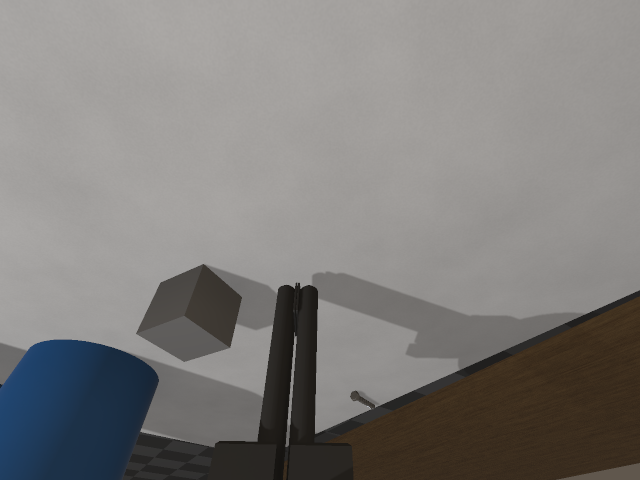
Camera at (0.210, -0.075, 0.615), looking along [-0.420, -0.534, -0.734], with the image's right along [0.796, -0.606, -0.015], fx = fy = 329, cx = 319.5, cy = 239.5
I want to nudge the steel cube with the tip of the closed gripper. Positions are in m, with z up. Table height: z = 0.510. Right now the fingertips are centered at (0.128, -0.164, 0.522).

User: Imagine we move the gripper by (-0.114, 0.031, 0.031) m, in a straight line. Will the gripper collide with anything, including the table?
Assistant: Yes

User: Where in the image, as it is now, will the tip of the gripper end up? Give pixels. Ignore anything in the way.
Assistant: (71, 403)
